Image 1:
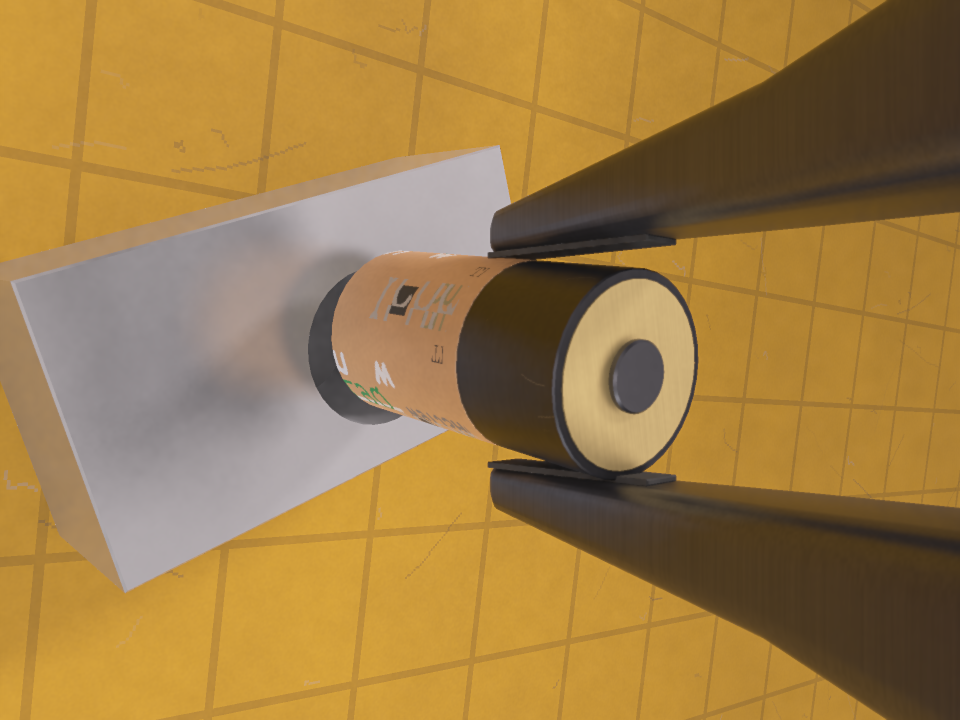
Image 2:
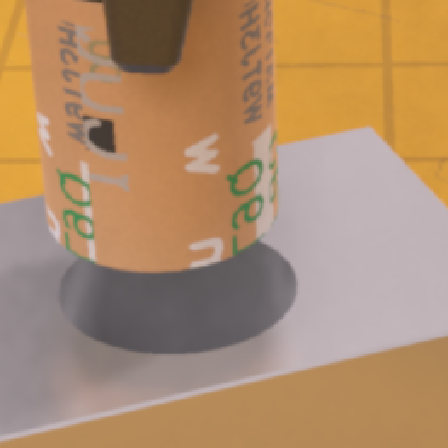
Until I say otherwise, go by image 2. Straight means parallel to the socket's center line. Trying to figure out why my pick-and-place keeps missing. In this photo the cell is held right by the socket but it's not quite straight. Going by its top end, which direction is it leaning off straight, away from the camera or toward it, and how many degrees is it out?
Toward the camera, 2°

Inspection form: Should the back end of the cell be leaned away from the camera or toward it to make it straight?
The back end should be leaned 2° away from the camera.

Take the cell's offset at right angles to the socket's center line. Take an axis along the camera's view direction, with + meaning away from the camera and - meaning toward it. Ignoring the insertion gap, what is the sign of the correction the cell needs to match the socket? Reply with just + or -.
-

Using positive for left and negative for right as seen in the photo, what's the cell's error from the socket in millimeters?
+1.2 mm

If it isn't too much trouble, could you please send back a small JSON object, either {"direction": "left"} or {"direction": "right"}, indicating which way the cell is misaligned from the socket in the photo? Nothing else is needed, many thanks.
{"direction": "left"}
